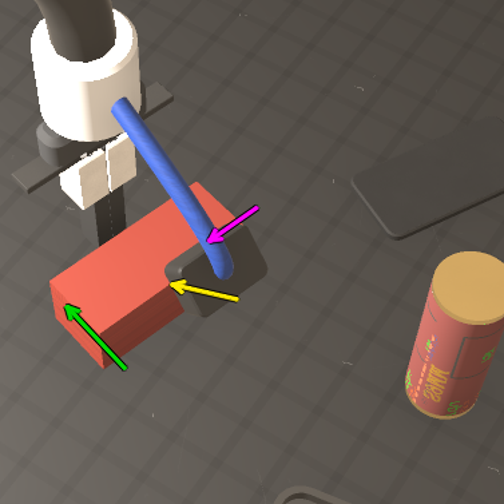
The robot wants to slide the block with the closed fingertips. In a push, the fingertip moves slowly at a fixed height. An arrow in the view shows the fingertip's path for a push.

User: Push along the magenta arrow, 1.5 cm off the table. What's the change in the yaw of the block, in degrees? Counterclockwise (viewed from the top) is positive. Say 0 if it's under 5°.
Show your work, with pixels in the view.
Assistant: The push goes from [256, 207] to [209, 240].
In the view, it goes mostly left.
The center of mass is at [150, 274]. Projected to the push's height, it's at [151, 281].
The push's line passes through the center of mass.
Pushing left, through the center of mass, slides it with almost no turn.
Answer: 0
